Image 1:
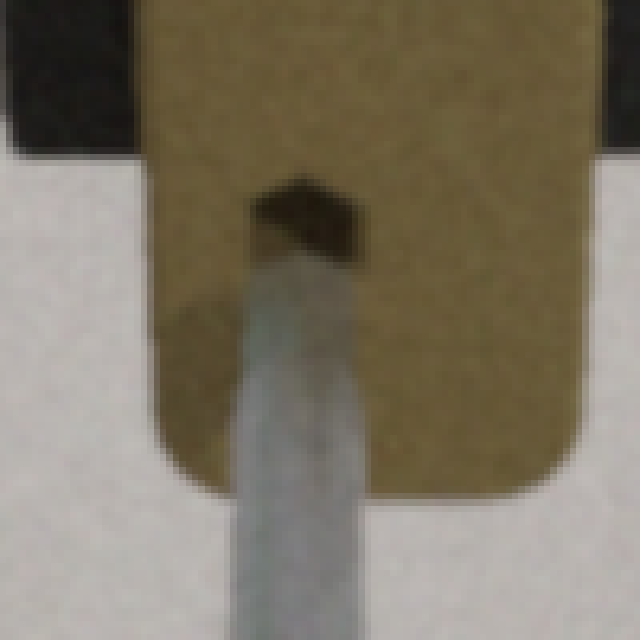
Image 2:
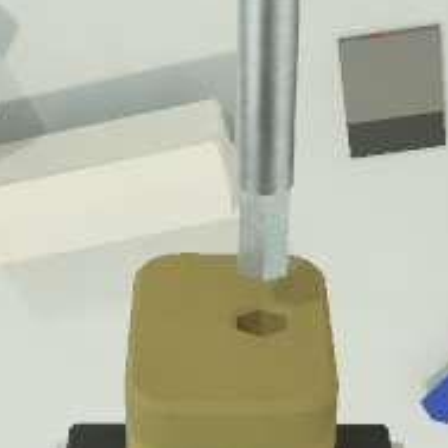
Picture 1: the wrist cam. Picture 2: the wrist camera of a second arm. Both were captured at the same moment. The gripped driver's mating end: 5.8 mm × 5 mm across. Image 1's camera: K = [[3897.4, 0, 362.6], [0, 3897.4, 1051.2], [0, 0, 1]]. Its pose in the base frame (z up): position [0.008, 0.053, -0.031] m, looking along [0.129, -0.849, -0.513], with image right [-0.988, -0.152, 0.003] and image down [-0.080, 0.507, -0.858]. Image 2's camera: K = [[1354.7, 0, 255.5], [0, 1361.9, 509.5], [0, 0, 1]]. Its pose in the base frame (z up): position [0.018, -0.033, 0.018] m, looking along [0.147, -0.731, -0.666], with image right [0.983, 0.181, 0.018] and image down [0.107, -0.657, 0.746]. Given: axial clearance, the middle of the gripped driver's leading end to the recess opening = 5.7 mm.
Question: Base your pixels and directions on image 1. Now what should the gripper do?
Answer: It's lined up and straight, so slide it straight in.
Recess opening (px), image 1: (300, 240)
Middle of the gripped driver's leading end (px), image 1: (300, 299)
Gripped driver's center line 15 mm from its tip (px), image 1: (298, 468)
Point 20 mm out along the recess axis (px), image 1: (298, 460)
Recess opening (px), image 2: (261, 318)
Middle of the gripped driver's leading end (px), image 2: (262, 271)
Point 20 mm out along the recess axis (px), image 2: (265, 141)
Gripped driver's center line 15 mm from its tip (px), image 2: (265, 134)
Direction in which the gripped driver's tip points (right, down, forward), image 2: [-0.02, 0.78, 0.62]
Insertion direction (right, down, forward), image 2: [-0.02, 0.78, 0.62]
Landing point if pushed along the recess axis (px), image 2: (261, 318)
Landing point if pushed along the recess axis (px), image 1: (300, 240)
